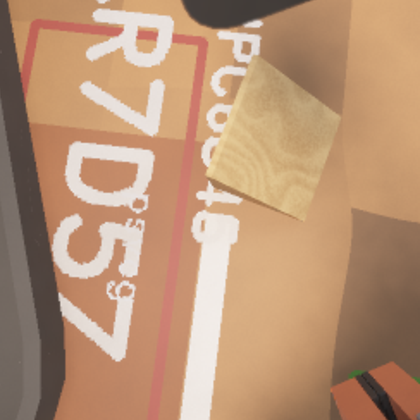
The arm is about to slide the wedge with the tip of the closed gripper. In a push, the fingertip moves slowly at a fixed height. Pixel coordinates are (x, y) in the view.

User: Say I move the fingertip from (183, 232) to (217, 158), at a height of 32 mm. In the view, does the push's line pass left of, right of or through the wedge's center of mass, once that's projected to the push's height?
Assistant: Left of it

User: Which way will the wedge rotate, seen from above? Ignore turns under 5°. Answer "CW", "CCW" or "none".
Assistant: CW
